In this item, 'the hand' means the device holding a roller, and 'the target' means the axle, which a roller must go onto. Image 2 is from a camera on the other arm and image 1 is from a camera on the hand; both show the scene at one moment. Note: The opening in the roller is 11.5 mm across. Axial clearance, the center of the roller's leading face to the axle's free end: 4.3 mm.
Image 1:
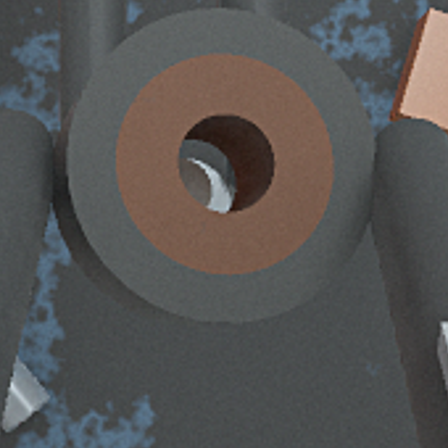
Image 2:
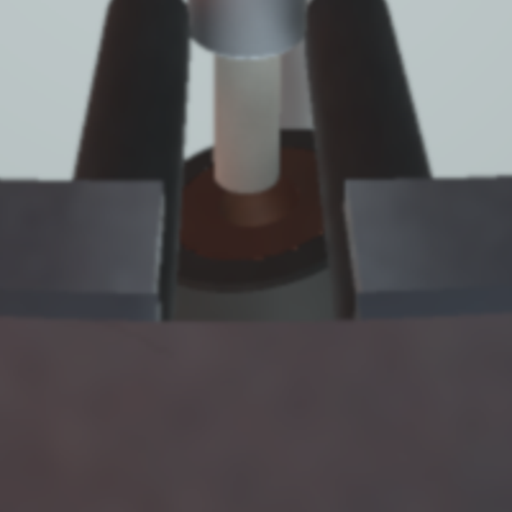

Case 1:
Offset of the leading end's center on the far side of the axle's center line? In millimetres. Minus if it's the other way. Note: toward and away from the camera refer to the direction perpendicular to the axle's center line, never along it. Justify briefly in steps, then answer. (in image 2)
Leading end at (259, 200), axle at (246, 174)
Gap along the axis ≈ 4.3 mm
Pushed straight on, it lands at (259, 175)
Its miss has a component of 1.2 px towards the camera
Scale that way ≈ 4.15 px/mm
Offset = 1.2 / 4.15 = 0.3 mm
Final answer: -0.3
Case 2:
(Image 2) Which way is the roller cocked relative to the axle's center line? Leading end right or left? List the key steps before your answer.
Leading end at (259, 200)
10 mm back along its center line: (273, 254)
If it were straight, that would be at (258, 256)
The difference has a component of 14.7 px right
At about 7.0 px/mm, that's 14.7 / 7.0 = 2.1 mm
Its tail end leans asin(2.1 / 10) = 12° that way, so its leading end points left
Final answer: Left
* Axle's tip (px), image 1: (178, 190)
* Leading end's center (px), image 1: (192, 183)
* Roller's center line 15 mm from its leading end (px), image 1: (219, 167)
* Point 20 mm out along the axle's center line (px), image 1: (177, 170)
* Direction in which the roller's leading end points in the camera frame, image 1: [-0.21, 0.31, 0.93]
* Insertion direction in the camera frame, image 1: [0.00, 0.30, 0.95]
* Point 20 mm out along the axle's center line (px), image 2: (245, 284)
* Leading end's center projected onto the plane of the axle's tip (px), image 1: (192, 187)
